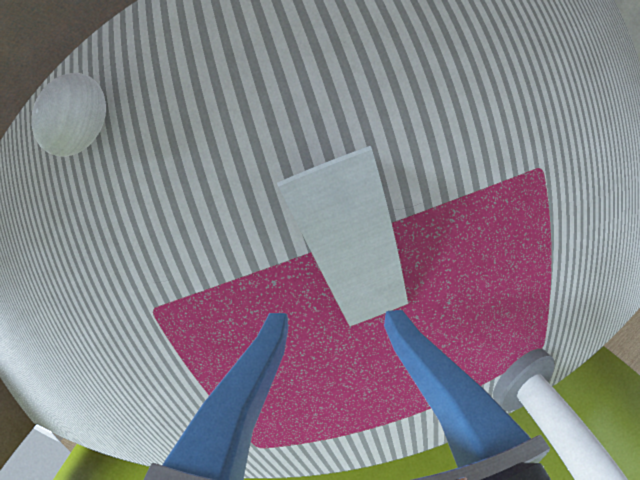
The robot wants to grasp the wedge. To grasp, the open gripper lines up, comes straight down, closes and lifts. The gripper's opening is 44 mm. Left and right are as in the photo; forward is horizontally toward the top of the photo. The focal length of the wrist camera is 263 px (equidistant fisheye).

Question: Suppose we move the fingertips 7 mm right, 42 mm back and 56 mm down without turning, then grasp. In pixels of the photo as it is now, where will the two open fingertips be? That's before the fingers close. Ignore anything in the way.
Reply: (309, 329) and (370, 328)

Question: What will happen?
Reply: The fingers miss it, and close on air.

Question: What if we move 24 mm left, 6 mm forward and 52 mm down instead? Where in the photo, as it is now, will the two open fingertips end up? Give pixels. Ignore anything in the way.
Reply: (258, 268) and (328, 268)

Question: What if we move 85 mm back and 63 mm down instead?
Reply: (301, 367) and (355, 366)

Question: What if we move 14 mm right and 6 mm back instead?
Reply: (319, 333) and (410, 328)

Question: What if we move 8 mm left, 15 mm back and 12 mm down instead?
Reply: (276, 334) and (361, 333)
